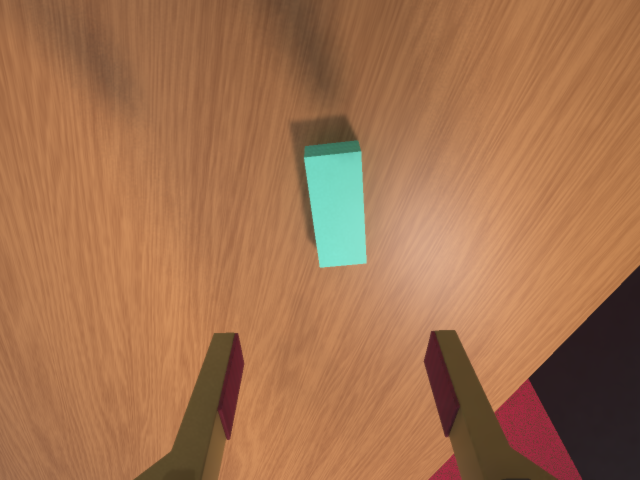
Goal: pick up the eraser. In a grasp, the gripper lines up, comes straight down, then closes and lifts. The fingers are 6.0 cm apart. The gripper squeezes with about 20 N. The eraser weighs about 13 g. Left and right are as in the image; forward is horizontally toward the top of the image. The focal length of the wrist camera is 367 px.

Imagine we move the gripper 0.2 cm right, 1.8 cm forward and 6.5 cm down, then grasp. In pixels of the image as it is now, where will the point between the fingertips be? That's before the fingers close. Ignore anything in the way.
(334, 199)

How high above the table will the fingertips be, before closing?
0.7 cm

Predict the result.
It's held firmly, and lifts cleanly.

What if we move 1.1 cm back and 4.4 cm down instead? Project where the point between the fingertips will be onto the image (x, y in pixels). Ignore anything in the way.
(329, 282)

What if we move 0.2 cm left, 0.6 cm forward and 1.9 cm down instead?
(327, 293)

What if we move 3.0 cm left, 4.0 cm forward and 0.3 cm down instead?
(223, 241)

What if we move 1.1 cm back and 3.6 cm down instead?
(330, 294)

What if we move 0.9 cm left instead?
(306, 347)
